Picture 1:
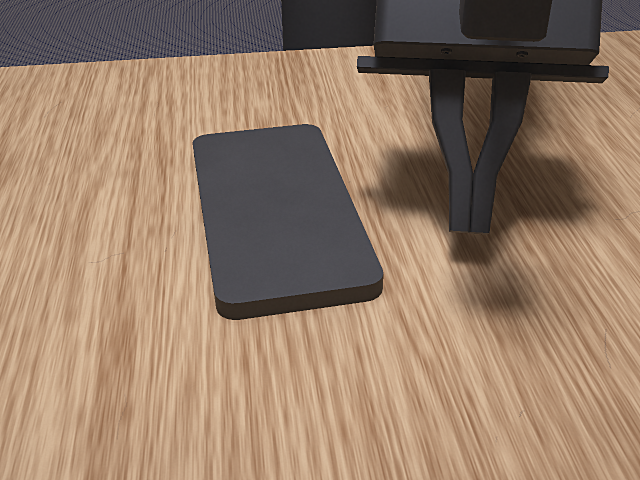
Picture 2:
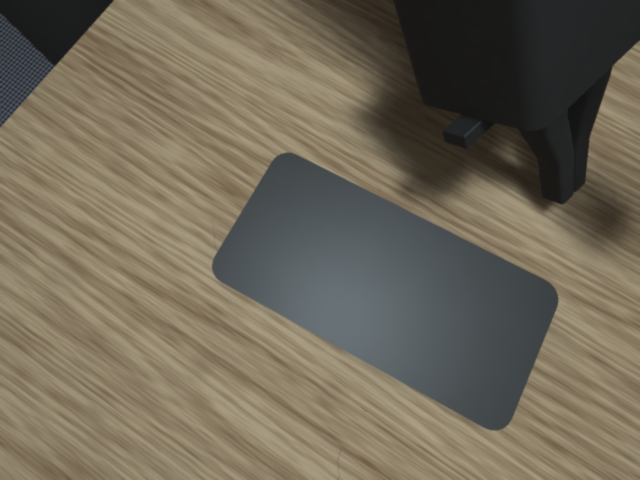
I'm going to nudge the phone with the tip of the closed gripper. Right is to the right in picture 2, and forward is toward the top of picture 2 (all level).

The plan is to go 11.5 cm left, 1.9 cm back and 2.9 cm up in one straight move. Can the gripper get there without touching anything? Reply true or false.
true
